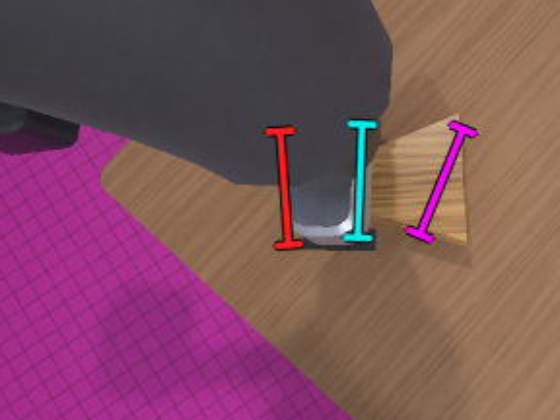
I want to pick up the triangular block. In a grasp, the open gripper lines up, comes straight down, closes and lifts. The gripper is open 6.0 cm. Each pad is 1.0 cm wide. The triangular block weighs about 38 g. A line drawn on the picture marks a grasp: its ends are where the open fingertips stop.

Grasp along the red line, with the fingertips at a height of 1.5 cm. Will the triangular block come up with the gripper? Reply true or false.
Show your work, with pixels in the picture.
Open fingertips: [280, 131] and [288, 244]
Way in: clear.
The fingers overlap it by 0.6 cm from their tips.
Width at the pads: 0.3 cm
Once gripped, the pads press on it about 20° from head-on.
Weight: about 38 g
Center of mass: [404, 184], 5.9 cm horizontally from the middle of where it's gripped
The pads can hold that.
Answer: true
